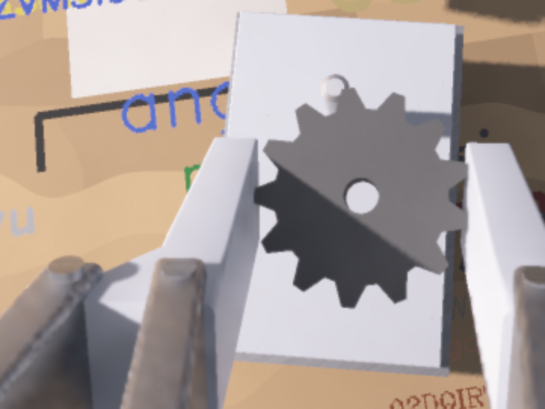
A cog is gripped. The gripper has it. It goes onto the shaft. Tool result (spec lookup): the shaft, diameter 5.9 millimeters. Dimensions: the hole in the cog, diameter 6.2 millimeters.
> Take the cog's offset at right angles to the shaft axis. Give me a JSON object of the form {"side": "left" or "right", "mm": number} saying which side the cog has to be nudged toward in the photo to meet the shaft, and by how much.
{"side": "left", "mm": 5.8}
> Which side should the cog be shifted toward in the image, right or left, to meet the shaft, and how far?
Left, 5.8 mm
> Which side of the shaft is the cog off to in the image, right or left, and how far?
Right, 5.8 mm
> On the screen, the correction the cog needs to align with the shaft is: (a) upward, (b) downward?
(a) upward
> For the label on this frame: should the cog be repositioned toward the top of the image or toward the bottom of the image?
Top
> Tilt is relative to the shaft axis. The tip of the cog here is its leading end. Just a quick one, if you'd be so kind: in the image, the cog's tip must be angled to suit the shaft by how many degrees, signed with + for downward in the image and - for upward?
+3°
